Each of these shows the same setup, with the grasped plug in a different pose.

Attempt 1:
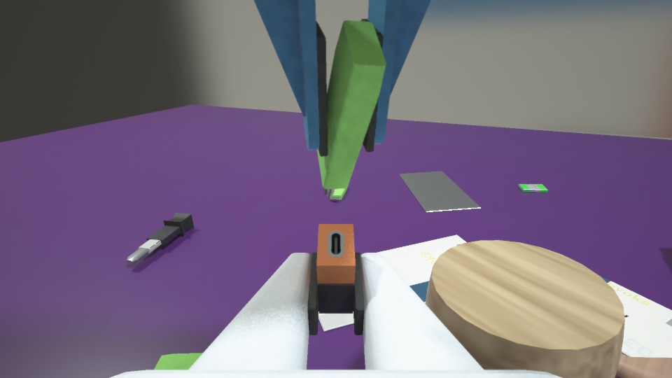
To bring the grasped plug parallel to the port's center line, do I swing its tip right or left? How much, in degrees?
right, 9°
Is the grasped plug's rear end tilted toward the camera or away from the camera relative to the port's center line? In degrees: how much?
toward, 18°
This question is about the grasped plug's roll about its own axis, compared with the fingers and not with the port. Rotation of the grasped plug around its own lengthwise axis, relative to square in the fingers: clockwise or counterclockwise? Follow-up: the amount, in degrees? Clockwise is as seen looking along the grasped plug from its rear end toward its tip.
clockwise, 1°
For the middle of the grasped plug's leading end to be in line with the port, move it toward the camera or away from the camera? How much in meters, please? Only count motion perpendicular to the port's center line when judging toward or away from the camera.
toward, 0.001 m
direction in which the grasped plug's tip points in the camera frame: [-0.16, 0.55, 0.82]

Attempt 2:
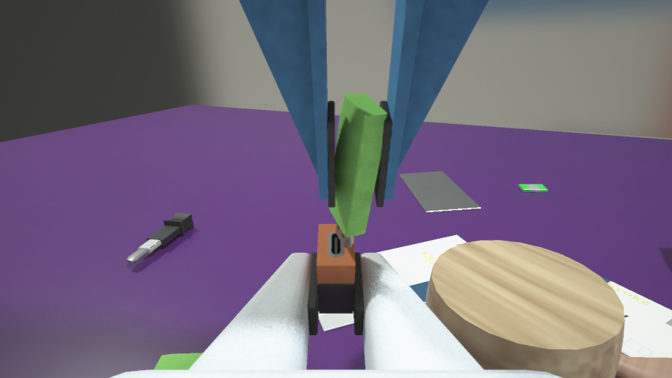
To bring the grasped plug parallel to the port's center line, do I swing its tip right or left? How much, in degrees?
right, 6°
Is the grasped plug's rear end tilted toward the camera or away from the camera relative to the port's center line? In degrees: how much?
away, 2°
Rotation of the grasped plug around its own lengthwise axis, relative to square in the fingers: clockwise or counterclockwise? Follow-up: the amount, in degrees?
counterclockwise, 22°
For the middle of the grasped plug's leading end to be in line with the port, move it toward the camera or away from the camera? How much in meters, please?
0.000 m
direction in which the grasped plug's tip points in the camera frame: [-0.10, 0.80, 0.59]

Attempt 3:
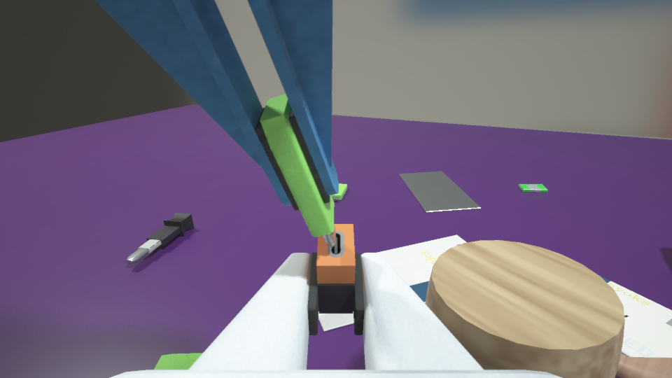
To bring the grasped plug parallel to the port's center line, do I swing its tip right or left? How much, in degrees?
left, 17°
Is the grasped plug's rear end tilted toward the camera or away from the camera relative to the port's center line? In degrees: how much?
away, 2°
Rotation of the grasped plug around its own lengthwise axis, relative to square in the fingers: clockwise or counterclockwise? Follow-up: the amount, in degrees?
0°
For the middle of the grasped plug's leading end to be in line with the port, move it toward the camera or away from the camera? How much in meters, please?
away, 0.001 m
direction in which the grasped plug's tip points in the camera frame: [0.29, 0.77, 0.57]

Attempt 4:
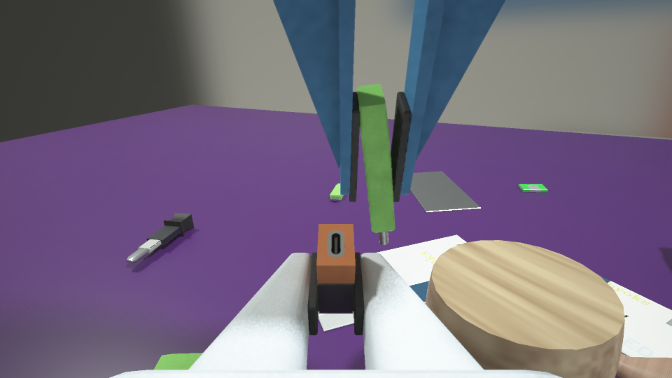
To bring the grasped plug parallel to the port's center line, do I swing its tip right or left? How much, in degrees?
left, 8°
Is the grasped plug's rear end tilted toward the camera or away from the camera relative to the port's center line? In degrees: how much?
away, 2°
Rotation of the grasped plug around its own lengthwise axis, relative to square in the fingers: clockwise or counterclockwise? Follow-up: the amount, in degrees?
0°
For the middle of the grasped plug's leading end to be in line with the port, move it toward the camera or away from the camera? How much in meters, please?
0.000 m
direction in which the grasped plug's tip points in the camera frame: [0.14, 0.80, 0.58]

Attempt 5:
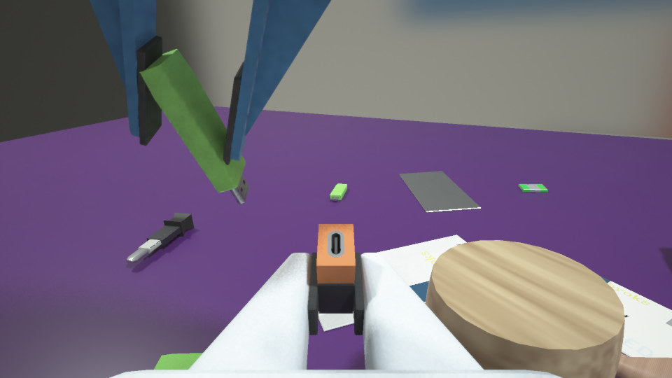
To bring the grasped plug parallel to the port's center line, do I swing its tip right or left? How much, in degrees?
left, 18°
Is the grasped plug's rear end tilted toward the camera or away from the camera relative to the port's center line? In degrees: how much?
away, 4°
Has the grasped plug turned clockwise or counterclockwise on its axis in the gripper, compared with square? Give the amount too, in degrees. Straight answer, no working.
0°
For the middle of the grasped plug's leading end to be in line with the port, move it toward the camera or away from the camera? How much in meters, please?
toward, 0.013 m
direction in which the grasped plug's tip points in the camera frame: [0.32, 0.75, 0.58]

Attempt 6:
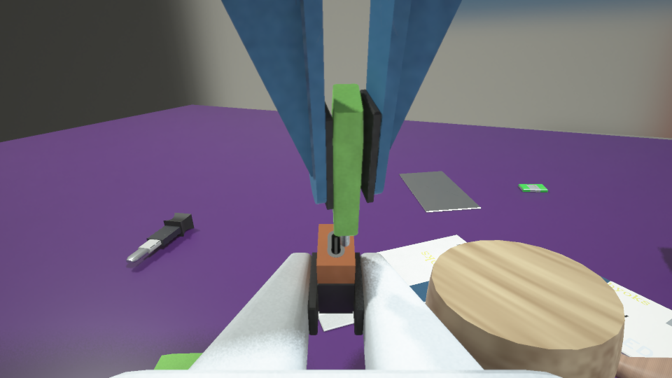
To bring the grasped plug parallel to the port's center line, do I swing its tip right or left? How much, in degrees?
0°
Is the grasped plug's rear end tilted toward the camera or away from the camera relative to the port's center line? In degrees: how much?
toward, 4°
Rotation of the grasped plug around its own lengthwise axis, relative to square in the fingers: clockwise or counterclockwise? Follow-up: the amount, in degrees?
clockwise, 12°
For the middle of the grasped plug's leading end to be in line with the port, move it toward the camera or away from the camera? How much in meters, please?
away, 0.003 m
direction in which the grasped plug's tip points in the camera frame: [0.00, 0.74, 0.67]

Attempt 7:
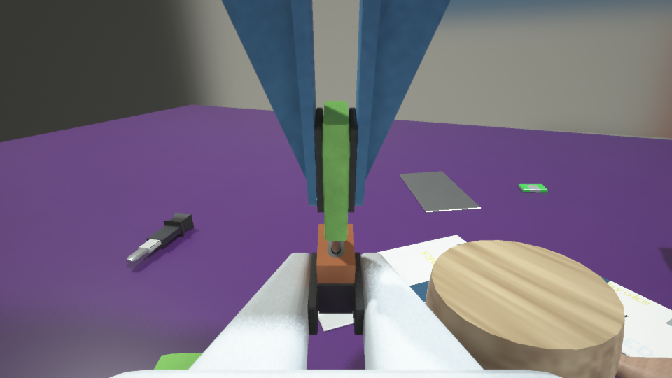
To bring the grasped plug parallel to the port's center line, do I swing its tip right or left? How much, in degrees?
0°
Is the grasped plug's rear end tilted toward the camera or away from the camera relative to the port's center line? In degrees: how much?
0°
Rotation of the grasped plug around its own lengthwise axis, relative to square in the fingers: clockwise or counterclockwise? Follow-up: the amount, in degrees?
0°
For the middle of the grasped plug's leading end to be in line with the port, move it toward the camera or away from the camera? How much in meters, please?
0.000 m
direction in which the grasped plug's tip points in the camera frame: [0.00, 0.79, 0.62]

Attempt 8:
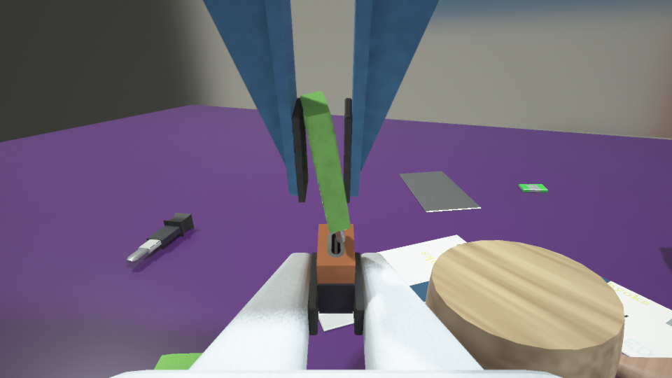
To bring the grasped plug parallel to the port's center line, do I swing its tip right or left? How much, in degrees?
left, 8°
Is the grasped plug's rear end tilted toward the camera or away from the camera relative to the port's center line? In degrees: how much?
0°
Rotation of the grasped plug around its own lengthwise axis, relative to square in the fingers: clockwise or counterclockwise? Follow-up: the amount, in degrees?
counterclockwise, 12°
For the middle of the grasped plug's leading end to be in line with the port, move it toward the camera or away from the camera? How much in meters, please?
toward, 0.002 m
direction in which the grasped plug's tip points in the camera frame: [0.14, 0.77, 0.62]
